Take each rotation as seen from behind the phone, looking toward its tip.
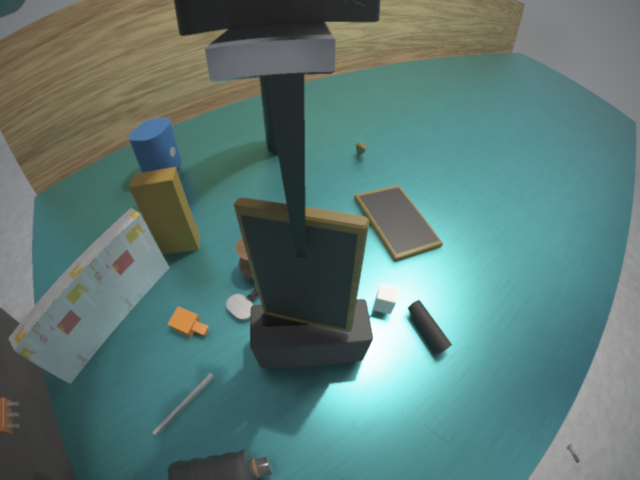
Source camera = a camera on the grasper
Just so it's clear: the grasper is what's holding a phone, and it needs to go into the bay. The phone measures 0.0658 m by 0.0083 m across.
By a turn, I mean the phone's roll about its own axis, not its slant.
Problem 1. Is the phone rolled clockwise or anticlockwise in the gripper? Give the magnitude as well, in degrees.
17 deg clockwise

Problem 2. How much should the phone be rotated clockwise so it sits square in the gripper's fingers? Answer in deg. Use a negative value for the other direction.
-17
